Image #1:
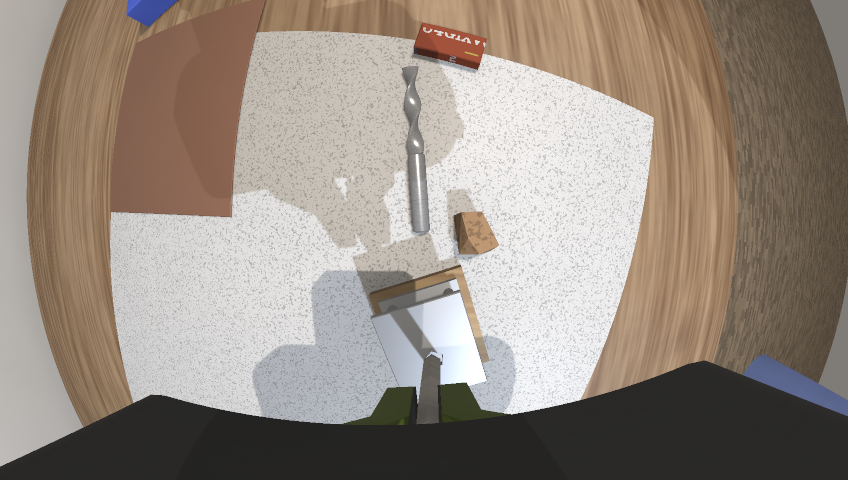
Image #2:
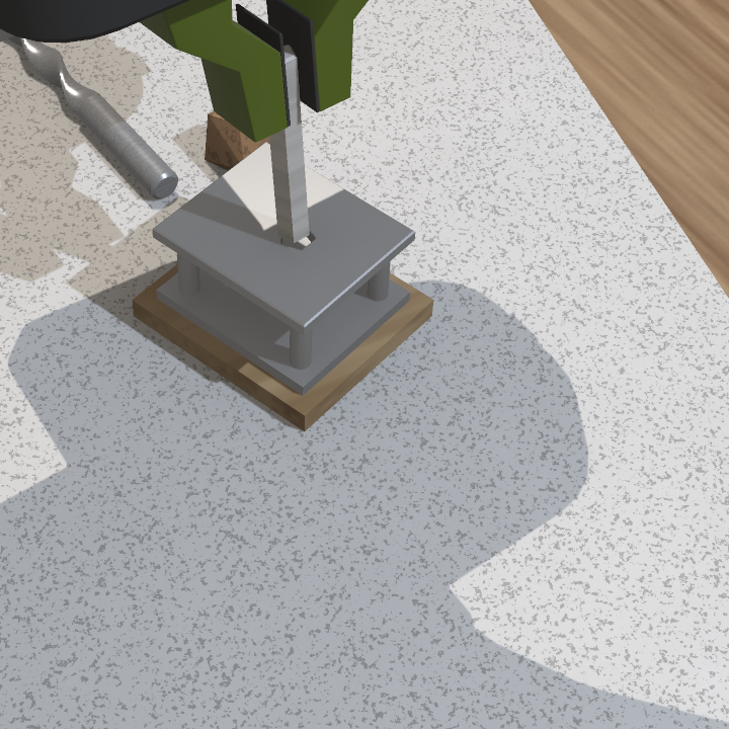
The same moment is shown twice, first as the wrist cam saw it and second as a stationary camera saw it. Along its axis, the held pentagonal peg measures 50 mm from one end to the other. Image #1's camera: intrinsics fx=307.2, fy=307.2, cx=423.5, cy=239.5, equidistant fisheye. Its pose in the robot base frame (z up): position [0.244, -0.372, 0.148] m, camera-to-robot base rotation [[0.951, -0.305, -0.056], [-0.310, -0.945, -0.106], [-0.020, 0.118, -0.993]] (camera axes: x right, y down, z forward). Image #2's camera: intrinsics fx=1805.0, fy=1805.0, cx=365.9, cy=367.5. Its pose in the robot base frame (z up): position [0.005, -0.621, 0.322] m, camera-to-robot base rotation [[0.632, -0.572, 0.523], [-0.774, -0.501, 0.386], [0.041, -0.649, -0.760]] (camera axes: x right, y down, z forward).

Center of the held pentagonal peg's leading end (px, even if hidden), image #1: (432, 361)
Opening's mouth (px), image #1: (434, 359)
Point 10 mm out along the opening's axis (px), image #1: (434, 371)
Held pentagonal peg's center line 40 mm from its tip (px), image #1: (429, 412)
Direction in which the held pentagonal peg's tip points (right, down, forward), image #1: [0.05, -0.03, 1.00]
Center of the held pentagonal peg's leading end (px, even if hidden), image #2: (293, 233)
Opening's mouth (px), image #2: (297, 236)
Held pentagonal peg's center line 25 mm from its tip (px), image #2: (287, 147)
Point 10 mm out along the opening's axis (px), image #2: (297, 205)
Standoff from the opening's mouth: 0.0014 m
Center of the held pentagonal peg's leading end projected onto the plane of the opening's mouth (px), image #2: (293, 238)
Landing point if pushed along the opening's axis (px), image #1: (432, 359)

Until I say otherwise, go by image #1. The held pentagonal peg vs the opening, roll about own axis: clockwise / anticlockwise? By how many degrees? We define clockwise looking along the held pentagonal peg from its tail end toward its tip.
Clockwise, 12.8°

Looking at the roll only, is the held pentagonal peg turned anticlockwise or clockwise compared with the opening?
Clockwise

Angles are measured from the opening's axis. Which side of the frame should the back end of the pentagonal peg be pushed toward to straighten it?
Right

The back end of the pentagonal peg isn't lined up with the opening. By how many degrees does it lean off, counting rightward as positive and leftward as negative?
-1.6°

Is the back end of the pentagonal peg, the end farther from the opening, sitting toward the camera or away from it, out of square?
Toward the camera

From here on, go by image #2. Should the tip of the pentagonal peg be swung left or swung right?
It should be swung left.

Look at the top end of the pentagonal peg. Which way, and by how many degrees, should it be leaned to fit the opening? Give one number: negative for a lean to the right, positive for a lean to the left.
-4.0°
